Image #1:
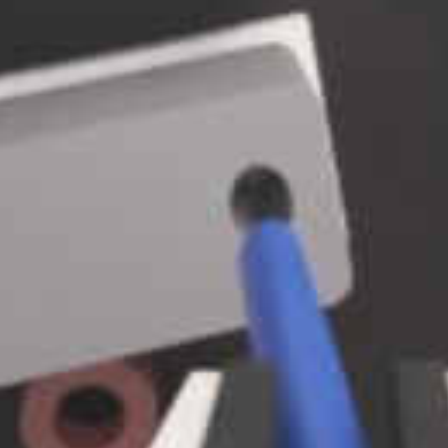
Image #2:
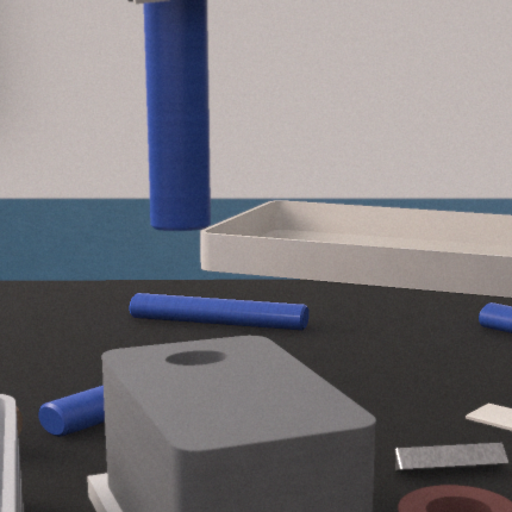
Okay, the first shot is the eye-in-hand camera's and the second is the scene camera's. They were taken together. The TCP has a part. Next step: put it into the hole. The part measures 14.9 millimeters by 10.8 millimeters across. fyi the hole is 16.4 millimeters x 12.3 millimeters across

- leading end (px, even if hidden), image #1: (270, 261)
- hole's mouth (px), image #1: (261, 204)
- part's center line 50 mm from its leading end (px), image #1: (312, 435)
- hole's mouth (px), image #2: (196, 357)
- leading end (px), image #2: (181, 227)
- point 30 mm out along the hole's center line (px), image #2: (194, 243)
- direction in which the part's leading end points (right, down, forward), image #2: [-0.01, 0.96, 0.30]
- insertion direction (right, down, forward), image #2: [-0.01, 0.95, 0.30]
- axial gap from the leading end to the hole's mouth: 3.44 cm
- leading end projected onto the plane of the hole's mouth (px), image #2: (184, 360)
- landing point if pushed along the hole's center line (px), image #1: (253, 188)
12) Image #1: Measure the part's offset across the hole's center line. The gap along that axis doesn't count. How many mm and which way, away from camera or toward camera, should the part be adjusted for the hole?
3.7 mm away from the camera.
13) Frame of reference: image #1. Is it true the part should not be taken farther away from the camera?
No
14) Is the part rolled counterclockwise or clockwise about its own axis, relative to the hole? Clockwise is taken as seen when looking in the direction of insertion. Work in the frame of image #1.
clockwise
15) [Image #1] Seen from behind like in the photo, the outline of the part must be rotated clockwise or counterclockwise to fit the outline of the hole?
counterclockwise
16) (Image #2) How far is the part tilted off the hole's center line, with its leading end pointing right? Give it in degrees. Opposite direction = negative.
0
